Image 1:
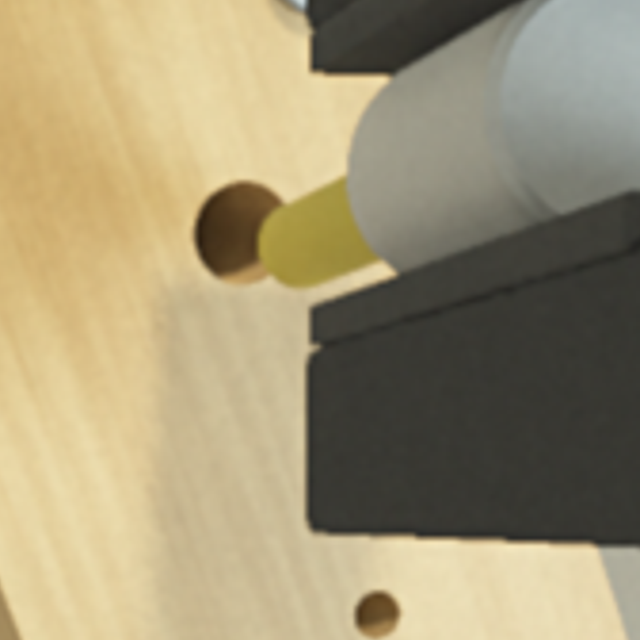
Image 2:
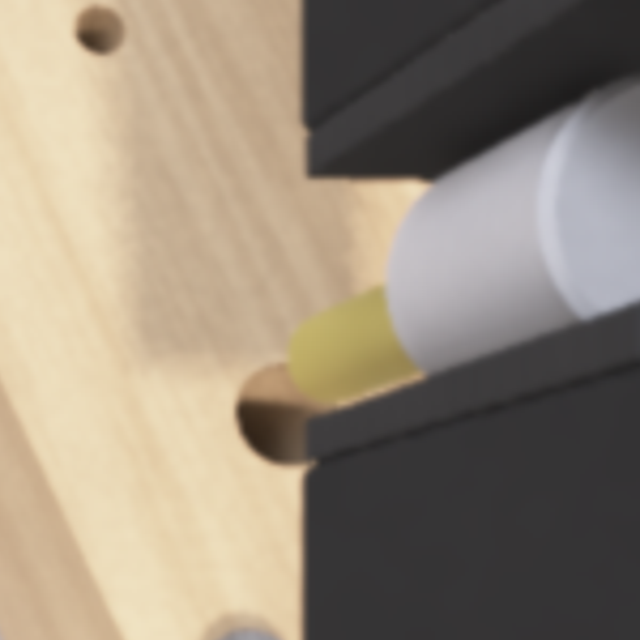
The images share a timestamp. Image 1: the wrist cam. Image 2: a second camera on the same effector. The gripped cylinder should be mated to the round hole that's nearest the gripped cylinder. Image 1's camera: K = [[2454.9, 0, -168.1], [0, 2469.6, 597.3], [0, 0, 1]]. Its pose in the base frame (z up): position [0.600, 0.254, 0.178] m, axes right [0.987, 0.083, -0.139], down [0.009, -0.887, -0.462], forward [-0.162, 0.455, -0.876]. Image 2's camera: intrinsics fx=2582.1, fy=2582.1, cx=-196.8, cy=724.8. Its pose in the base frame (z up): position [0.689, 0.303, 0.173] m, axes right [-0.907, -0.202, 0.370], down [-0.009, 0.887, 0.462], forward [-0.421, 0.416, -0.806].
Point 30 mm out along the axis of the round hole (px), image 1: (427, 255)
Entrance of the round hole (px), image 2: (287, 415)
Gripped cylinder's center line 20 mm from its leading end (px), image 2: (475, 297)
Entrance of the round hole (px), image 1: (243, 233)
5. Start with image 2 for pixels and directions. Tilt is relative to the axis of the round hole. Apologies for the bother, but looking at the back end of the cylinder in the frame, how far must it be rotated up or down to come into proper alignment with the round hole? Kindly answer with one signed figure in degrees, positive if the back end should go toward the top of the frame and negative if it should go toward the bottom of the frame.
+10°
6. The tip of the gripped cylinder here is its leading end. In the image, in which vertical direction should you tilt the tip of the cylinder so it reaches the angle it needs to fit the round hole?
Down
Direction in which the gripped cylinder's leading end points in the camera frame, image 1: [-0.14, 0.00, 0.99]
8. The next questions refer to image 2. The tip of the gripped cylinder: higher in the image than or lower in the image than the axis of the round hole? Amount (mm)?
0.3 mm higher
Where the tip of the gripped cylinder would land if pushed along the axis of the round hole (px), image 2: (278, 409)
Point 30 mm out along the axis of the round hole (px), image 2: (487, 224)
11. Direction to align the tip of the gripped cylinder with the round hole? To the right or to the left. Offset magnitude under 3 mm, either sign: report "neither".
neither
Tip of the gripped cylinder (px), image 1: (300, 245)
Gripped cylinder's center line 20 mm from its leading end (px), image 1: (432, 188)
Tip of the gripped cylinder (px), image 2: (331, 357)
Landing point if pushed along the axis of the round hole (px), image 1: (251, 239)
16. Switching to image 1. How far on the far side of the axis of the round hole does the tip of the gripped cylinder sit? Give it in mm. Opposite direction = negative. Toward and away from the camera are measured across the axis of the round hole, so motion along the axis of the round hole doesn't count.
0.6
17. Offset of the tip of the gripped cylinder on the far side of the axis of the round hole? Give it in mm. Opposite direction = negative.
0.6
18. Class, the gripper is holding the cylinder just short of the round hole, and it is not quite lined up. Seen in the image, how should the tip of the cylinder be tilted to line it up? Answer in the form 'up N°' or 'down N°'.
up 10°
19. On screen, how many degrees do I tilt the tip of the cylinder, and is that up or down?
10°, up
